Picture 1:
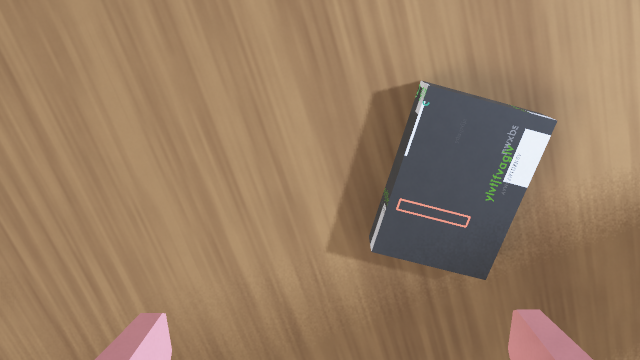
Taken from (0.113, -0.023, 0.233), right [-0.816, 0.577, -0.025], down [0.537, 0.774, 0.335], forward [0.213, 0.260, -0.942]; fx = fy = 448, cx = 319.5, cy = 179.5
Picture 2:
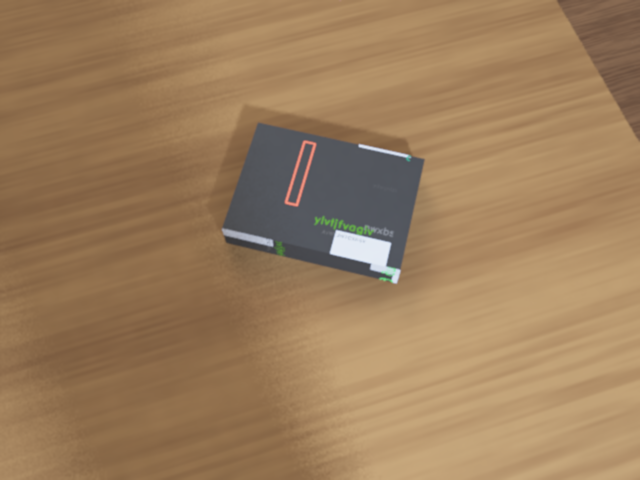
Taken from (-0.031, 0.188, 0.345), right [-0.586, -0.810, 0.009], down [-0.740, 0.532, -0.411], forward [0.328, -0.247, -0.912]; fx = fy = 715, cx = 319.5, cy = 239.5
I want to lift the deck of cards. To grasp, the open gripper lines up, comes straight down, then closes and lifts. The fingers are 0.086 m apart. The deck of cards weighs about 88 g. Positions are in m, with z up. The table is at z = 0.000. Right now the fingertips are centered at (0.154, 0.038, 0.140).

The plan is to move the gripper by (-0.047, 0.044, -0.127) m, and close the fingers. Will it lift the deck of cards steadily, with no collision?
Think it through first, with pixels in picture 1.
Open fingertips: (373, 189) and (539, 186)
Their height above the table: 0.012 m
Way in: clear.
The fingers overlap it by 0.006 m from their tips.
Width at the pads: 0.072 m
Once gripped, the pads press on it about 15° from head-on.
Weight: about 88 g
Center of mass: (454, 183), 0.001 m horizontally from the middle of where it's gripped
The pads can hold that.
Answer: Yes.
